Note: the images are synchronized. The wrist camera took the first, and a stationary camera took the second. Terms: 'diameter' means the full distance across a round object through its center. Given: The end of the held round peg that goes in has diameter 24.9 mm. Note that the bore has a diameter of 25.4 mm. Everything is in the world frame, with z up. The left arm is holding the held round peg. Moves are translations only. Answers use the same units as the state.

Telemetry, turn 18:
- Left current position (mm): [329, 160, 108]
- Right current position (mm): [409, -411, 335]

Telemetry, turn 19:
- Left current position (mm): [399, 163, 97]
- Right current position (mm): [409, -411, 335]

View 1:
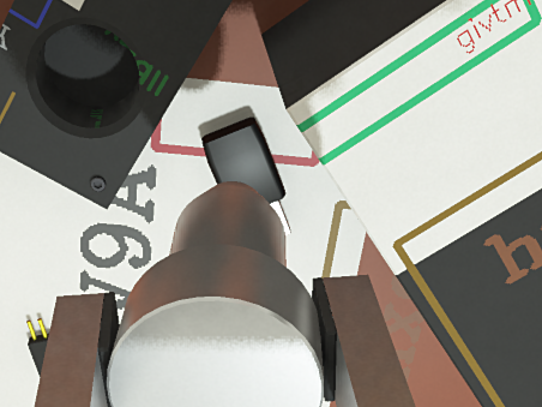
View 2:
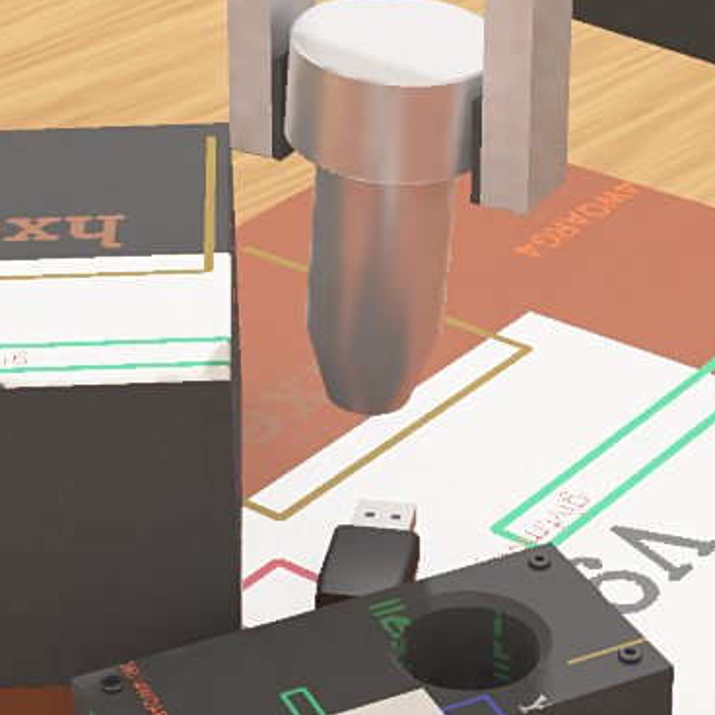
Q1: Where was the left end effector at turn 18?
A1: [329, 160, 108]

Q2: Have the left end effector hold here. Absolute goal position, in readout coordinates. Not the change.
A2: [399, 163, 97]
